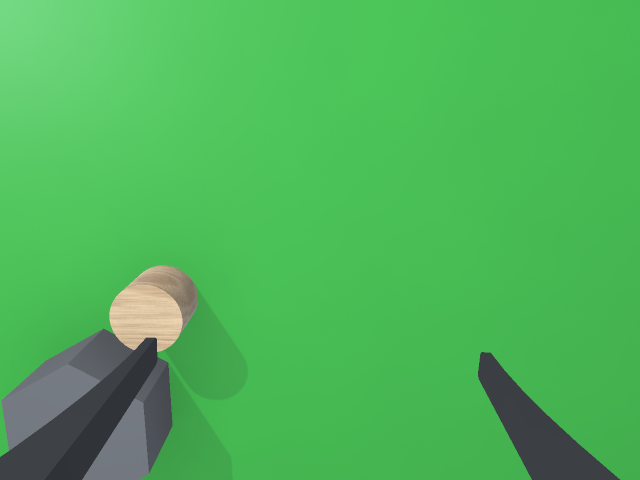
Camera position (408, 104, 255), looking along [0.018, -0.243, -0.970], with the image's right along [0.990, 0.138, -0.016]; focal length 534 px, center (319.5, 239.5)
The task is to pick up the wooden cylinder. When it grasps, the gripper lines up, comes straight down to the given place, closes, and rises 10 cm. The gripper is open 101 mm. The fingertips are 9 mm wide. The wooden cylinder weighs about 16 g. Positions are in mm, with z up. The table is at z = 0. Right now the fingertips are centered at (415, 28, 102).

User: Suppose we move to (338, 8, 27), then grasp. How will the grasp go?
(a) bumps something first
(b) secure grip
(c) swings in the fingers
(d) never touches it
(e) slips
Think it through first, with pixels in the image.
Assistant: Open fingertips: (37, 293) and (258, 303)
Their height above the table: 27 mm
Way in: clear.
The fingers overlap it by 3 mm from their tips.
Width at the pads: 31 mm
Once gripped, the pads press on it about 15° from head-on.
Weight: about 16 g
Center of mass: (156, 307), 9 mm horizontally from the middle of where it's gripped
The pads can hold that.
Answer: b
